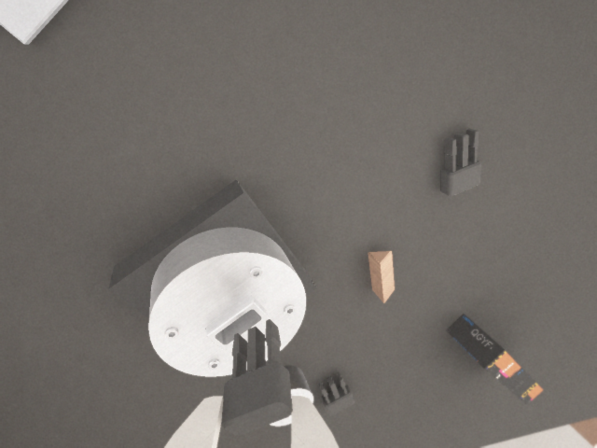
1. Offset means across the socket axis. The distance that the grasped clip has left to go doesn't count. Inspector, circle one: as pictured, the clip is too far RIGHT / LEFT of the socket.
Right

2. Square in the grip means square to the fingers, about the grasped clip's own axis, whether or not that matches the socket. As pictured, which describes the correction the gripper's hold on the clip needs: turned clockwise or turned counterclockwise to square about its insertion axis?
It needs to be turned clockwise.

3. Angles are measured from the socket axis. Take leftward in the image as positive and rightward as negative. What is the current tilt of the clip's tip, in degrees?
-14.1°

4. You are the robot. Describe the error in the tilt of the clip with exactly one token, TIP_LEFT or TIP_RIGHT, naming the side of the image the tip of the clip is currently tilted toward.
TIP_RIGHT

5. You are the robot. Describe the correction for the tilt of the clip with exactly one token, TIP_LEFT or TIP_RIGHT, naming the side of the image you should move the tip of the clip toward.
TIP_LEFT

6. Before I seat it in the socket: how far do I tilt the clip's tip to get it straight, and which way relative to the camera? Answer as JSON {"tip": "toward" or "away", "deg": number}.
{"tip": "away", "deg": 6.7}

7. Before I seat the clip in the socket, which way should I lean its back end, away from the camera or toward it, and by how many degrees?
Toward the camera, by 6.7 degrees.

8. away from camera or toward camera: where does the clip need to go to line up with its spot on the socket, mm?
away from camera, 2.1 mm

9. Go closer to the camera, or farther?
Farther.

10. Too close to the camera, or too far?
Too close.
